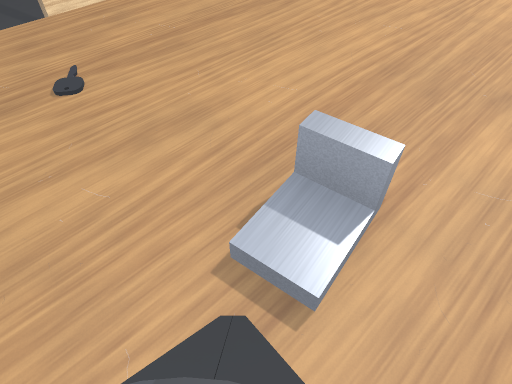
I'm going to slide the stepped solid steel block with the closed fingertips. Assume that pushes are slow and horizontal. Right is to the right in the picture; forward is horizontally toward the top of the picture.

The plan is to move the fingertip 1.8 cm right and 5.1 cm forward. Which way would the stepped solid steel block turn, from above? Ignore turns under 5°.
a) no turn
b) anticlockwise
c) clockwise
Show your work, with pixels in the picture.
The push goes from [233, 322] to [270, 227].
In the picture, it goes mostly up.
The center of mass is at [322, 201]. Projected to the push's height, it's at [320, 211].
The push's line passes left of the center of mass.
Pushing up, left of the center of mass, turns it clockwise.
Answer: c

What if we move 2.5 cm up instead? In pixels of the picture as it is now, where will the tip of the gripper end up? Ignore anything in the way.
[230, 296]

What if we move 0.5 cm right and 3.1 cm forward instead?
[246, 259]
